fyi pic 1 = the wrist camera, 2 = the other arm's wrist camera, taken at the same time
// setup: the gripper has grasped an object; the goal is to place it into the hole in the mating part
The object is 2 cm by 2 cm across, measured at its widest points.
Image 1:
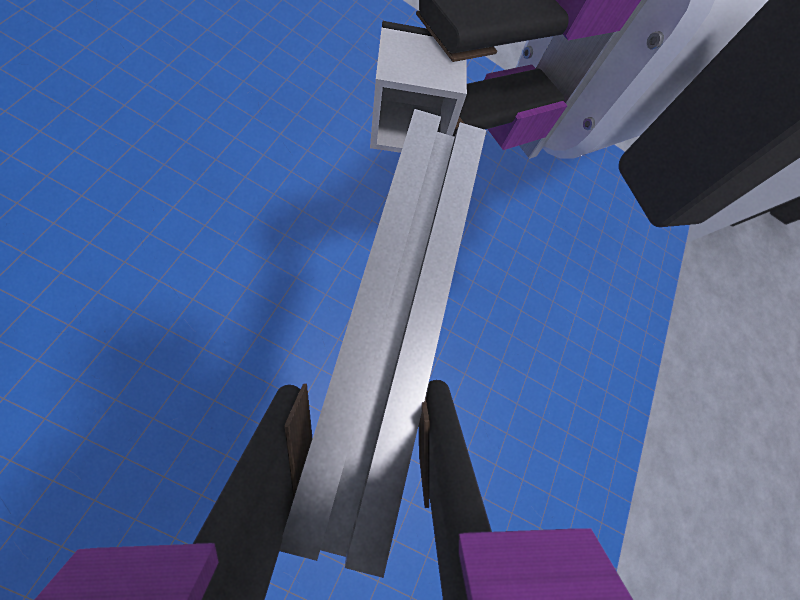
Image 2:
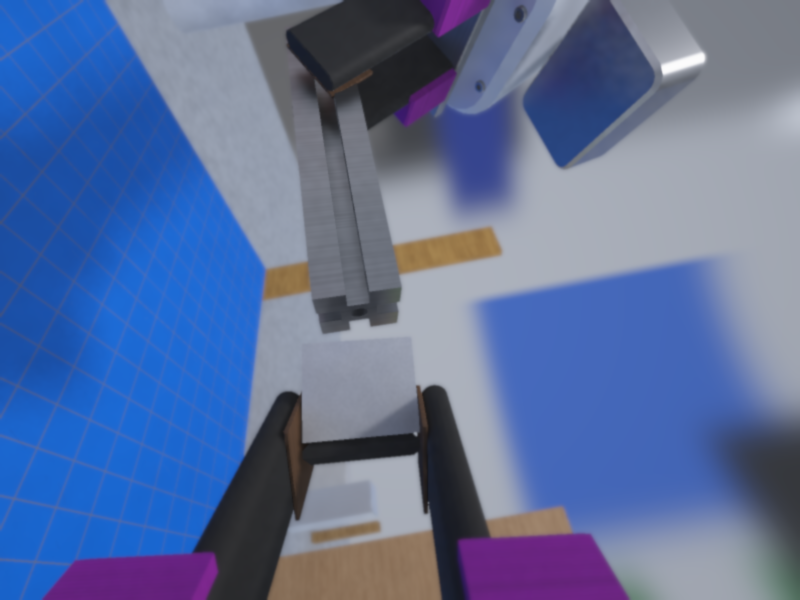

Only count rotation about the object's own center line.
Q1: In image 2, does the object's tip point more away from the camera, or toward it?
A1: Toward

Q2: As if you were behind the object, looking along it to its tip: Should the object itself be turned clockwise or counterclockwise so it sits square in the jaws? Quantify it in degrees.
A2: 6 degrees counterclockwise
